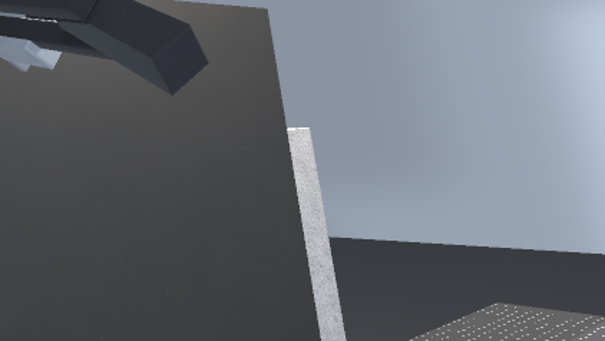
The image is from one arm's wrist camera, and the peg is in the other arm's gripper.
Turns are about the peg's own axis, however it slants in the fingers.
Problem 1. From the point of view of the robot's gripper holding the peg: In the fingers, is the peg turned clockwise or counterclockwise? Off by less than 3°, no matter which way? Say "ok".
Counterclockwise
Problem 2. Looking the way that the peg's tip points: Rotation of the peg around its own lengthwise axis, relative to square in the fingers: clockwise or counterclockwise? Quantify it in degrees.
Counterclockwise, 17°
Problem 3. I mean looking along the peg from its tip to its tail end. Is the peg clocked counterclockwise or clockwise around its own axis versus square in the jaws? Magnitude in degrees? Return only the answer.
Clockwise, 17°
